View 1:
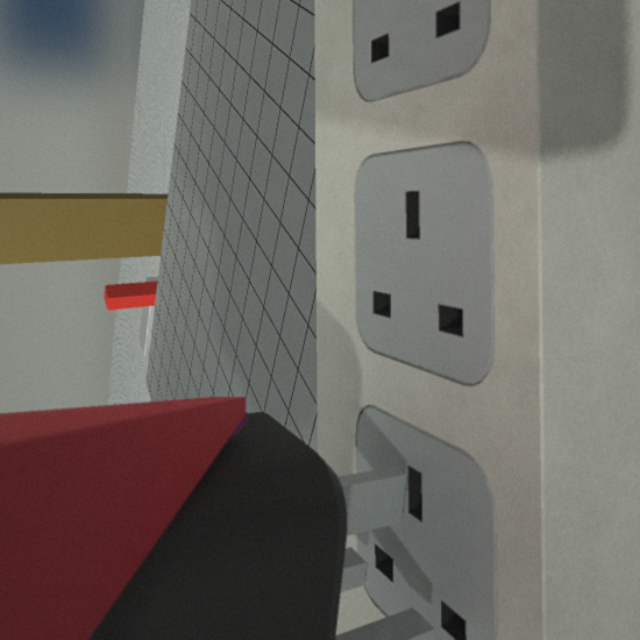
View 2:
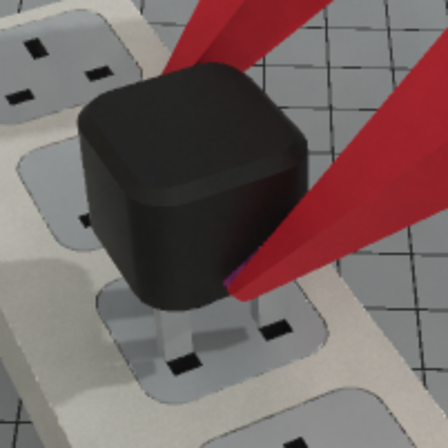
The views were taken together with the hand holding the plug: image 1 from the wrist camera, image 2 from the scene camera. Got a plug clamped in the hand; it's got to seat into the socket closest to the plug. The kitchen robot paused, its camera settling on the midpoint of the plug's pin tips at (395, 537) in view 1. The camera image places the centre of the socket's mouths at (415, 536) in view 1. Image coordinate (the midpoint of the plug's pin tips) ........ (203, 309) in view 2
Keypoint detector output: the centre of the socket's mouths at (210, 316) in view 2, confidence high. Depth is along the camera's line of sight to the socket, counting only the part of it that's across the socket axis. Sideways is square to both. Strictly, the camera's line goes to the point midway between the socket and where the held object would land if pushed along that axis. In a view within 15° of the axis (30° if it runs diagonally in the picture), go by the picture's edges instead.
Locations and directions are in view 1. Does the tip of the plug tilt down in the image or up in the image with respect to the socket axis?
down
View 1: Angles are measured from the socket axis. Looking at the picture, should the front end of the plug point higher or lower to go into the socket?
higher
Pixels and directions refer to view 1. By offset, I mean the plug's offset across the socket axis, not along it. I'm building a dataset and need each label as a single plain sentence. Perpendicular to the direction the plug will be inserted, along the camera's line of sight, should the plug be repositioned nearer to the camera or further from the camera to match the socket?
It should be repositioned nearer to the camera.
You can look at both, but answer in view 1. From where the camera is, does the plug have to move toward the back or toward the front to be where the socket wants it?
front
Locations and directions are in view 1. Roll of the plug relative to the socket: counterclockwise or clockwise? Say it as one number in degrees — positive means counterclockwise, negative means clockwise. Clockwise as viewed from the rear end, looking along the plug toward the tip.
-1
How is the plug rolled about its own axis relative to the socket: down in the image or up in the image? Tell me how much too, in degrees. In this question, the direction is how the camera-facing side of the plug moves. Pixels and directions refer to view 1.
down, 1°
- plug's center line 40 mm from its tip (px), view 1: (133, 608)
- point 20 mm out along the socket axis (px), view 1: (305, 583)
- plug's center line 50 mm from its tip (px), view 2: (189, 122)
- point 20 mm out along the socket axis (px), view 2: (211, 254)
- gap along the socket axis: 3 mm
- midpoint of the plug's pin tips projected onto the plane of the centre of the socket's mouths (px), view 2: (203, 318)
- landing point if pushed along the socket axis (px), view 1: (410, 531)
